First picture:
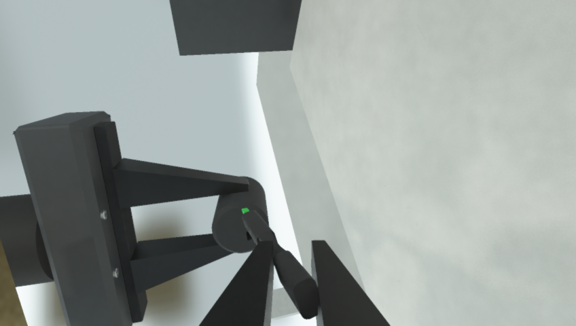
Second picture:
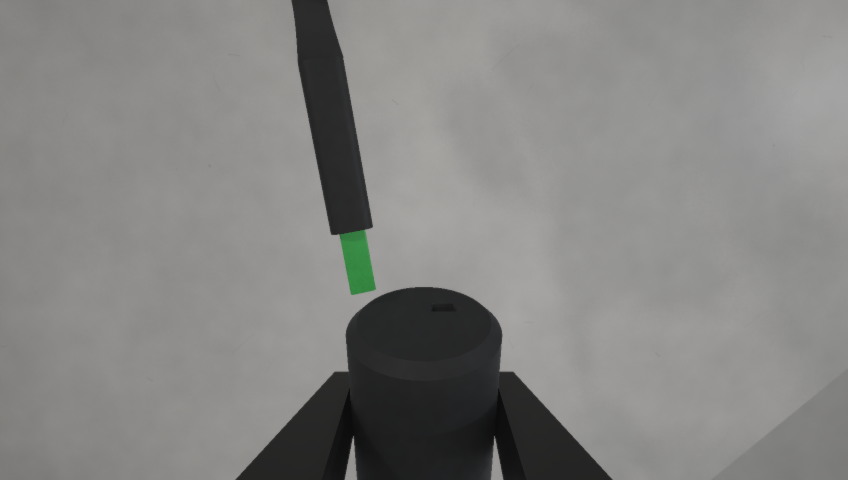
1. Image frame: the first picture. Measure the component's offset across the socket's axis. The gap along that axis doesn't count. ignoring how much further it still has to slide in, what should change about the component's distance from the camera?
make it farther

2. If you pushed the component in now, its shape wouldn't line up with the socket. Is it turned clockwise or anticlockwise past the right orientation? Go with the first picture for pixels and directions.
It's turned anticlockwise past it.

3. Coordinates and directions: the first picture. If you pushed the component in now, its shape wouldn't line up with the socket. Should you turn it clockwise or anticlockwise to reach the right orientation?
Turn it clockwise.

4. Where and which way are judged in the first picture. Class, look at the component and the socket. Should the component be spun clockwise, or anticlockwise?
clockwise

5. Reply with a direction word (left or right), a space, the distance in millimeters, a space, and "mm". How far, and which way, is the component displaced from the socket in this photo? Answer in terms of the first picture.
left 2.3 mm

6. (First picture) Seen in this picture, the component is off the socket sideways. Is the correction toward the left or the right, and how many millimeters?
Toward the right, 2.3 mm

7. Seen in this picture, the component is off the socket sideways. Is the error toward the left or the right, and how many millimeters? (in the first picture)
Toward the left, 2.3 mm

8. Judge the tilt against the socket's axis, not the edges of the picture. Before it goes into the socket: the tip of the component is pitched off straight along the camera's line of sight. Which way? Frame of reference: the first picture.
Away from the lens

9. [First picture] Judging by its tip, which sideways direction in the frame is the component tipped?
Left

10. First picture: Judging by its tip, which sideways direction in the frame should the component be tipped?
Right
